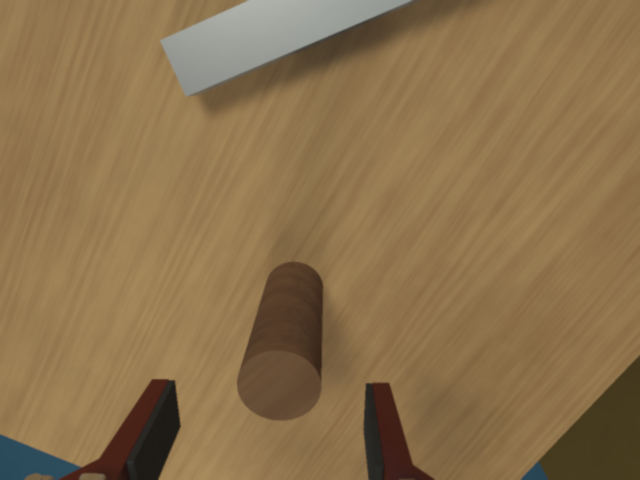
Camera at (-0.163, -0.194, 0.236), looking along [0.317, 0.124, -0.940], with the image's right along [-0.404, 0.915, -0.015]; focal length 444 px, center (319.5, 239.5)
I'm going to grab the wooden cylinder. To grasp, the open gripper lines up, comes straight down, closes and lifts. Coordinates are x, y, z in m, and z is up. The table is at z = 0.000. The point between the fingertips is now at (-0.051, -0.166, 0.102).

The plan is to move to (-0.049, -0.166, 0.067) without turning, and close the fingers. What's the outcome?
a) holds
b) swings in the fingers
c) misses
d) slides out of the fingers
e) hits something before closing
a
